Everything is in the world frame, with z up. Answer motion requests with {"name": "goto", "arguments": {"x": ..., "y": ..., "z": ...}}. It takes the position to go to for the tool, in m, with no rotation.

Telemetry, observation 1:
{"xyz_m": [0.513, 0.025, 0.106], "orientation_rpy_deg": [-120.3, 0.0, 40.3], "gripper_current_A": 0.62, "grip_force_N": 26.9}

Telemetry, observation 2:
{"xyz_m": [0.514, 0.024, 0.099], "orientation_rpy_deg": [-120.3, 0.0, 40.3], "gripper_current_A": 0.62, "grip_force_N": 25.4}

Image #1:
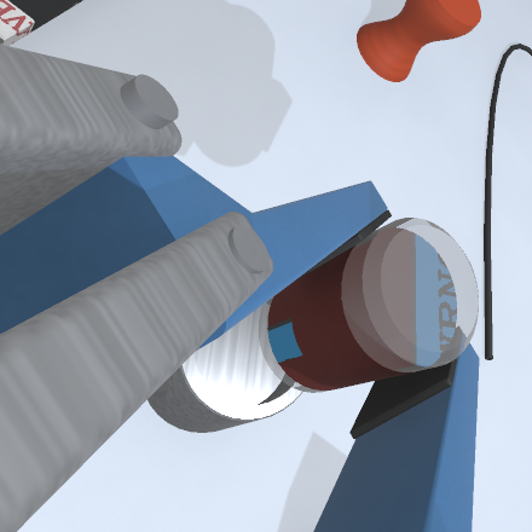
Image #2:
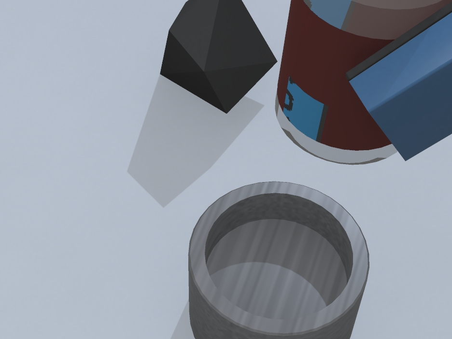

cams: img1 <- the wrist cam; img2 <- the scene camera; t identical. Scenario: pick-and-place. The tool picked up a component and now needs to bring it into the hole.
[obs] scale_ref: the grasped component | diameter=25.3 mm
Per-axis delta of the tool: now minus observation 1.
[0.001, -0.001, -0.007]

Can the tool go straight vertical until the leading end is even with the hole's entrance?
{"name": "goto", "arguments": {"x": 0.514, "y": 0.024, "z": 0.059}}

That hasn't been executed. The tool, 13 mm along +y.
{"name": "goto", "arguments": {"x": 0.514, "y": 0.037, "z": 0.099}}
